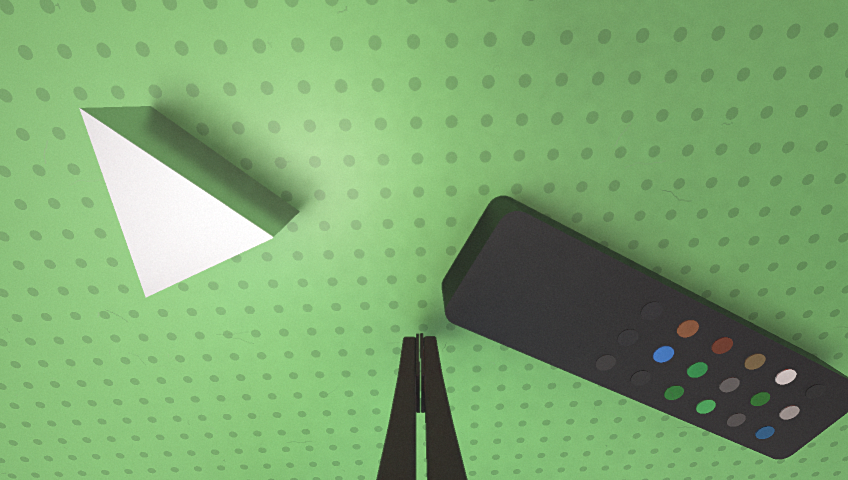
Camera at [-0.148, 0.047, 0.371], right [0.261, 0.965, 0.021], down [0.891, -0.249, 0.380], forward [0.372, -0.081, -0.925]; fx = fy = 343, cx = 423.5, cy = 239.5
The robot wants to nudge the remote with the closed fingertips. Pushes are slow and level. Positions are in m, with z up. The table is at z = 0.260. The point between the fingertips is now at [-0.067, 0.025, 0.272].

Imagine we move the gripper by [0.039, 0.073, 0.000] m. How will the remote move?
It slides along with almost no turn.
